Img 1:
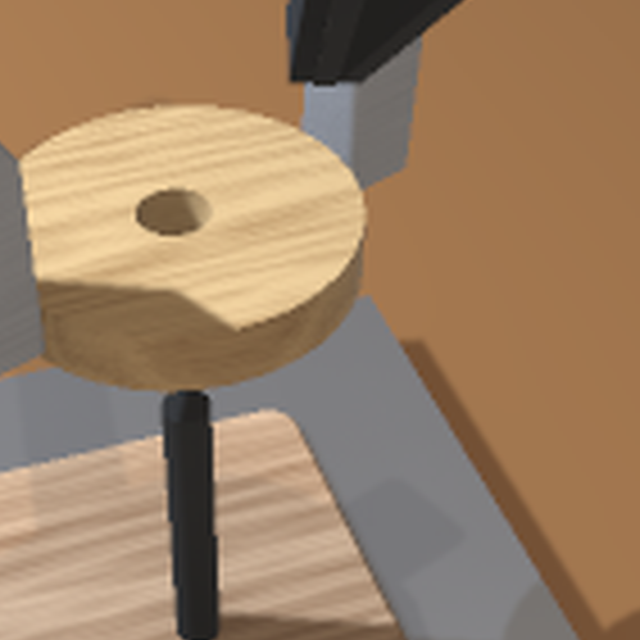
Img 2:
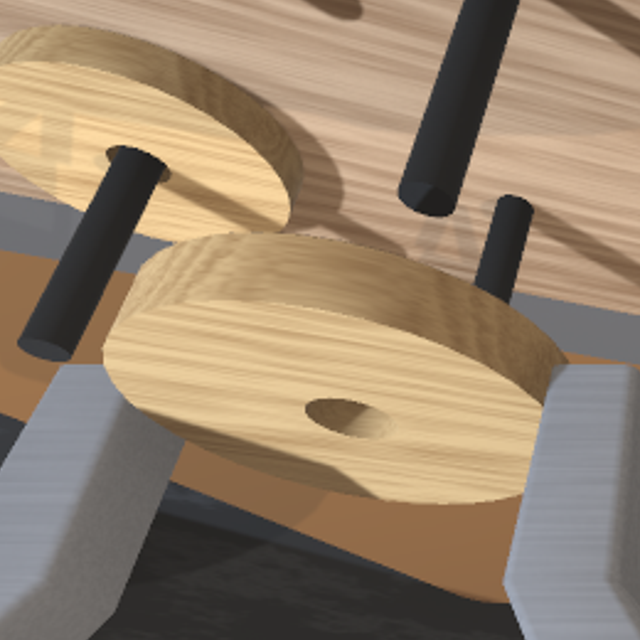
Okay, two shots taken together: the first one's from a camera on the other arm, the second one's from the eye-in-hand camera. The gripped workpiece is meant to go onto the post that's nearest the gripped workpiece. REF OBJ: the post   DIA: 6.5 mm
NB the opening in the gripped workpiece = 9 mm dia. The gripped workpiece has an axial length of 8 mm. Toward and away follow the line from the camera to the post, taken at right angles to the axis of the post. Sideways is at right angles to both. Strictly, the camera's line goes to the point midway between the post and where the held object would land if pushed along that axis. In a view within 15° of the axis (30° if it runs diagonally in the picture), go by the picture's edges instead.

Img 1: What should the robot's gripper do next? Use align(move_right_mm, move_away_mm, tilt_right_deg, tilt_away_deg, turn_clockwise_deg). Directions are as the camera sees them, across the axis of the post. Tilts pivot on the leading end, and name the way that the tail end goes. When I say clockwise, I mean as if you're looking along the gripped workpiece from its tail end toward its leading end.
align(0.1, 0.1, 0, 0, 0)
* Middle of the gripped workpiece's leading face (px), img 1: x=177, y=267
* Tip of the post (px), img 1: x=186, y=405
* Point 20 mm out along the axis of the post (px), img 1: x=179, y=285
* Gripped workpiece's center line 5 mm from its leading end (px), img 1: x=175, y=233
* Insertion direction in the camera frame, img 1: [0.05, 0.73, 0.68]
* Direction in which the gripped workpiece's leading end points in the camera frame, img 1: [0.05, 0.73, 0.68]
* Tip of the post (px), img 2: x=426, y=199
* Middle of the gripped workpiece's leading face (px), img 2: x=373, y=356
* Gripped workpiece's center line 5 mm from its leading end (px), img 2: x=360, y=394
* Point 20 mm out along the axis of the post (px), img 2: x=381, y=335
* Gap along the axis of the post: 22.9 mm
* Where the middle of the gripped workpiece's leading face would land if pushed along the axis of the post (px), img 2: x=425, y=199
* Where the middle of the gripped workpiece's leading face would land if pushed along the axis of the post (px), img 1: x=185, y=406
